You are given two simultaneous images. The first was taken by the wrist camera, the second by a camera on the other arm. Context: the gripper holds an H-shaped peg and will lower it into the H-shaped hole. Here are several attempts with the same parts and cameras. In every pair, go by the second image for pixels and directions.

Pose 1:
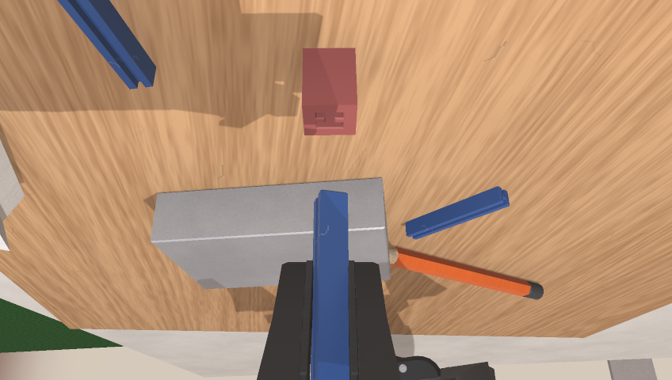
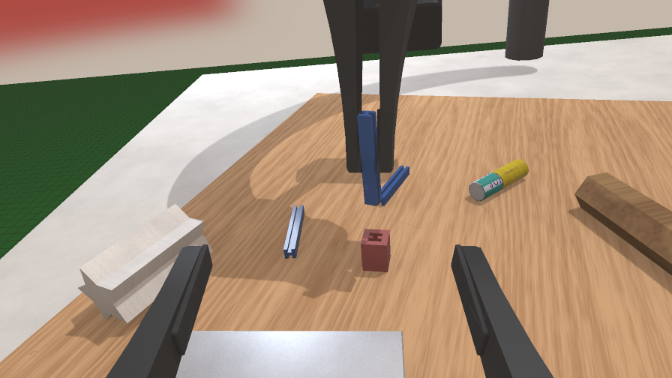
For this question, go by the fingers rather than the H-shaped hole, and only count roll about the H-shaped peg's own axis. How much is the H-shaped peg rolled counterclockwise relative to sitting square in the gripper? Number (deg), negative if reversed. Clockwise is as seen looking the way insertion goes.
-15
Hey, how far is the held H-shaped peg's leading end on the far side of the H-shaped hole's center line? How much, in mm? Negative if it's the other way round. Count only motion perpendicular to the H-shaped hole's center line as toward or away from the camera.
0.1
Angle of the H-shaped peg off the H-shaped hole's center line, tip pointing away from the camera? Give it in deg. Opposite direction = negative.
0

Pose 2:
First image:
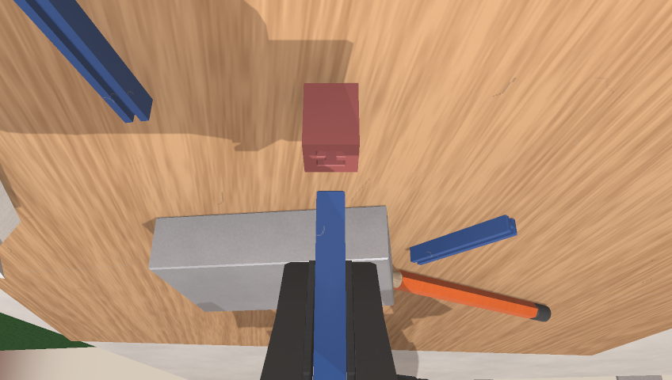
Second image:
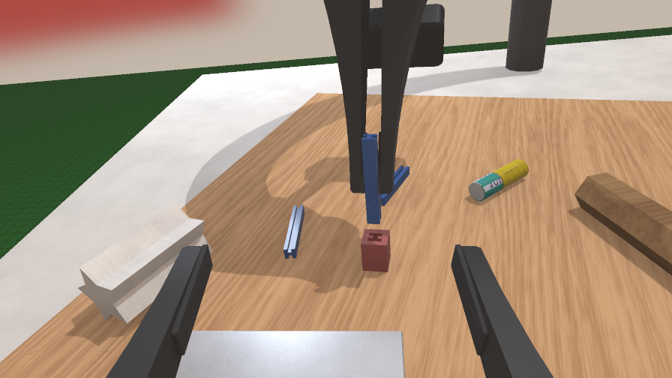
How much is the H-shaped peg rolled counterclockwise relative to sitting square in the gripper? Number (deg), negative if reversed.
0
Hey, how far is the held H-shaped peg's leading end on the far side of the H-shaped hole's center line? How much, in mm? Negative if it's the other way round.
0.0
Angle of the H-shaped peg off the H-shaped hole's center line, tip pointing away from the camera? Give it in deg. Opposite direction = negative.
0

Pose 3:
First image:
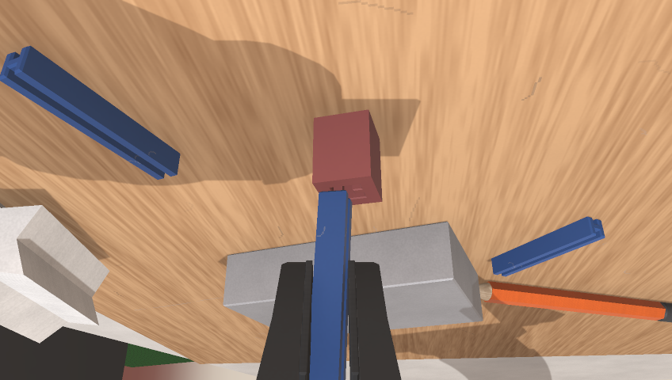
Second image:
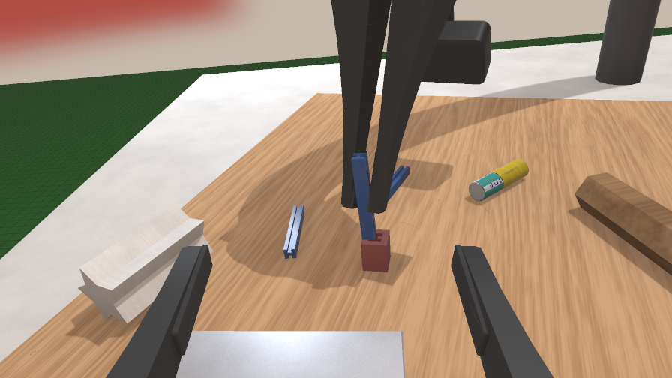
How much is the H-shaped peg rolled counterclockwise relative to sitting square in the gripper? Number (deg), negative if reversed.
13
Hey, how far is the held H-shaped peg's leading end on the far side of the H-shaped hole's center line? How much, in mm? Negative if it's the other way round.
0.3
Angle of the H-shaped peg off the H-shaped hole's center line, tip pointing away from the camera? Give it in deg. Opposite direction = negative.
0

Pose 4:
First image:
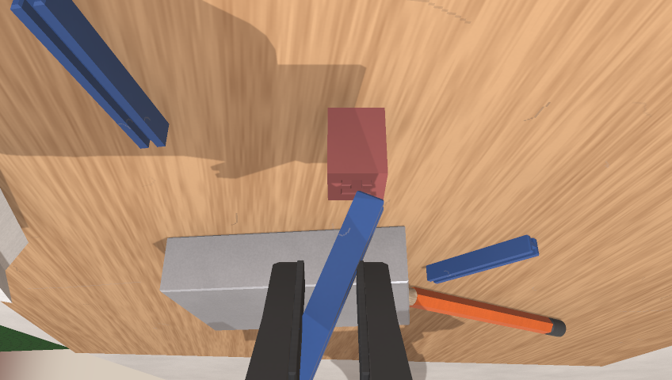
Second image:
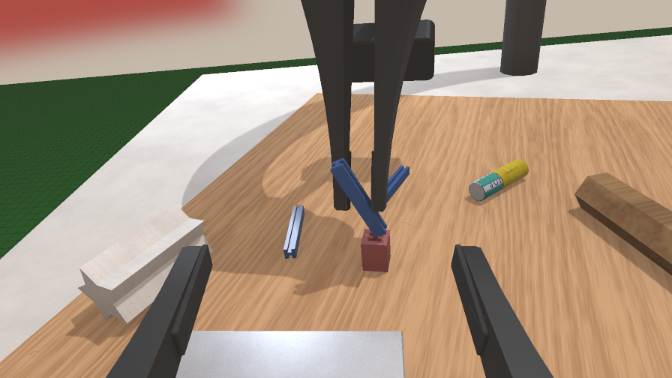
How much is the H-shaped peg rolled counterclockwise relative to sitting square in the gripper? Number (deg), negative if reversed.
4
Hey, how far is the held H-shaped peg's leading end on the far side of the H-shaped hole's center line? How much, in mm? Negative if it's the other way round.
-0.3
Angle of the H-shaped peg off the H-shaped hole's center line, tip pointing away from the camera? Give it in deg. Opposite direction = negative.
5
